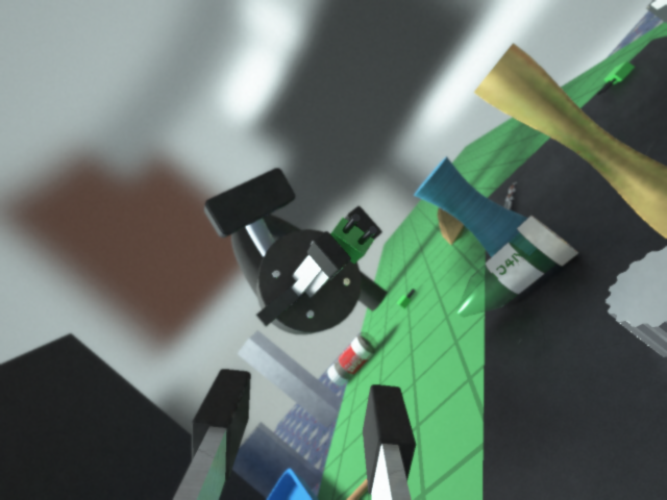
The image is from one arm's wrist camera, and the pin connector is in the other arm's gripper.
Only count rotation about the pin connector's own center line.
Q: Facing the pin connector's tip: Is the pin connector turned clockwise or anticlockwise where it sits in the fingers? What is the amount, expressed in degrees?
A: 14° anticlockwise
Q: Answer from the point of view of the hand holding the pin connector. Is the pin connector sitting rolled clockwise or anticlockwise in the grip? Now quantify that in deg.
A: 14° clockwise
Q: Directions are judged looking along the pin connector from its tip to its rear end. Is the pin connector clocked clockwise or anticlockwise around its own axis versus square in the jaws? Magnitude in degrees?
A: 14° anticlockwise
